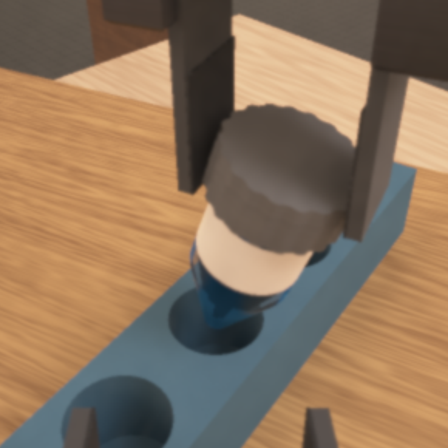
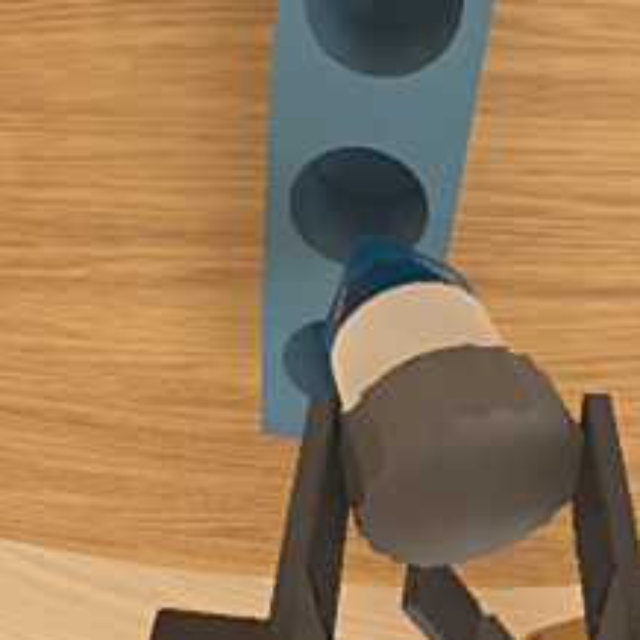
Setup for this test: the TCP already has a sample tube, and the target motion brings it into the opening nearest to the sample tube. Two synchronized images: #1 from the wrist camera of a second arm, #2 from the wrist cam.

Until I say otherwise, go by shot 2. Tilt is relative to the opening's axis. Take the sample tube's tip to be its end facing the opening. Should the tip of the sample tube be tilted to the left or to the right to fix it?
The tip should be tilted to the right.

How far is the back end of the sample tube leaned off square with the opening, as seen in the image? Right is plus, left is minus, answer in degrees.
18°

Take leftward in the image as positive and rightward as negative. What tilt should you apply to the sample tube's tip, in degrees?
-18°

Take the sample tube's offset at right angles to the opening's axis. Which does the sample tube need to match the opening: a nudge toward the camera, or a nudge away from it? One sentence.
It needs a nudge toward the camera.

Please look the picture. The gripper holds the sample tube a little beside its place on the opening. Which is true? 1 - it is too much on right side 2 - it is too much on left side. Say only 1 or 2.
1

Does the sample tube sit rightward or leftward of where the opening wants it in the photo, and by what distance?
Rightward, 3.8 mm
